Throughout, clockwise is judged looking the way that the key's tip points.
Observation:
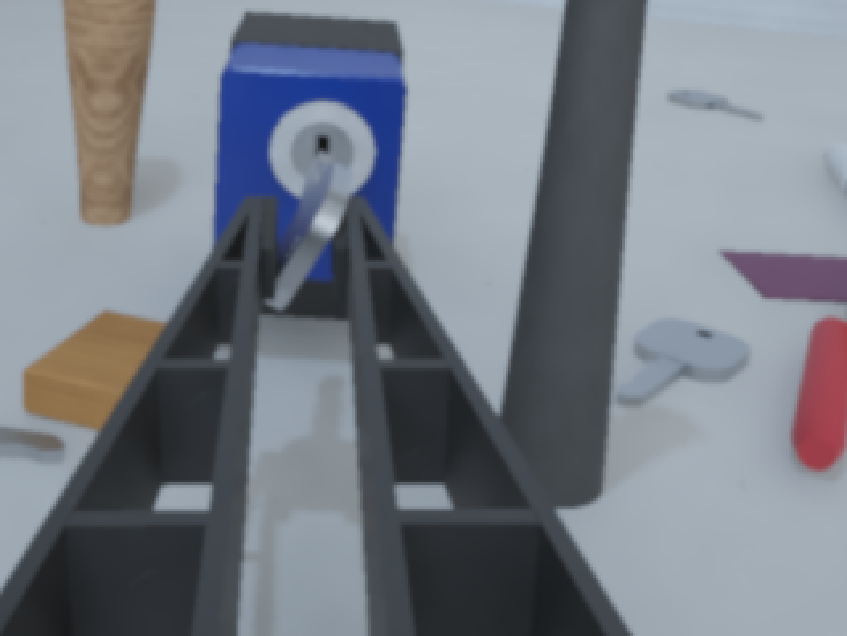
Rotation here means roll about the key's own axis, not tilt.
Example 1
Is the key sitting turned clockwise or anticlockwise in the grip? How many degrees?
30 deg clockwise
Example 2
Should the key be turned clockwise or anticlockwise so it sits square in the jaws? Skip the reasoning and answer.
Anticlockwise
